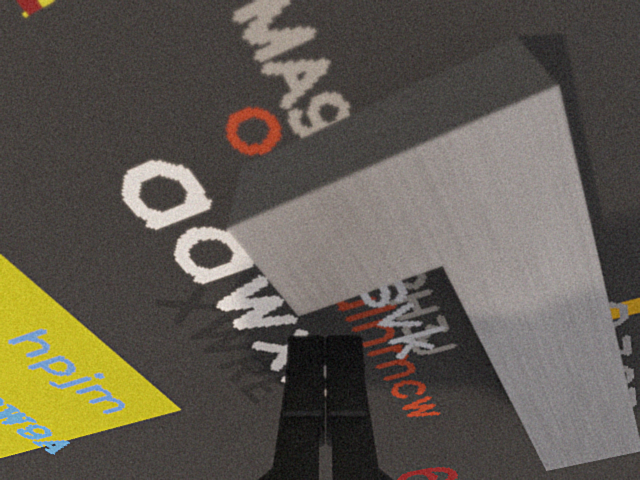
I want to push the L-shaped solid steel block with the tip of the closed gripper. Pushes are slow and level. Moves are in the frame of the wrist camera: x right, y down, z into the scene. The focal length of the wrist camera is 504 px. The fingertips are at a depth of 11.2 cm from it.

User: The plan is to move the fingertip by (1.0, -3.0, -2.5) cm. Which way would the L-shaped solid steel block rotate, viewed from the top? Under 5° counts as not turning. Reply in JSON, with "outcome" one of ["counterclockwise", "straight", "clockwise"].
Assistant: {"outcome": "clockwise"}

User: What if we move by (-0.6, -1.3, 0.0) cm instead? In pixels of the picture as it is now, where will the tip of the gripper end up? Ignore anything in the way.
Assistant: (295, 294)
